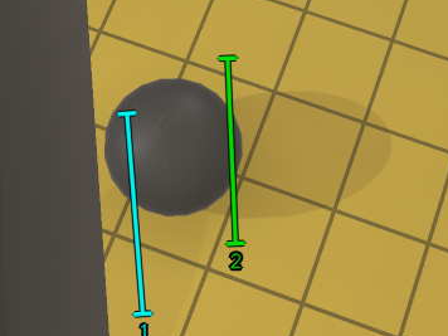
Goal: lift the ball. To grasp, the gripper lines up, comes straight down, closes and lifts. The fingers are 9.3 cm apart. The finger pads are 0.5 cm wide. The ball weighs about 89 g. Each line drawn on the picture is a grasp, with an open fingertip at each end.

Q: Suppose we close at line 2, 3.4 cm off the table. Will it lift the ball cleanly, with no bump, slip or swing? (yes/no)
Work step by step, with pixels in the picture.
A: Open fingertips: (227, 58) and (235, 243)
Way in: clear.
The fingers overlap it by 2.0 cm from their tips.
They meet a corner or a slope.
That's too steep for friction to hold.
Answer: no
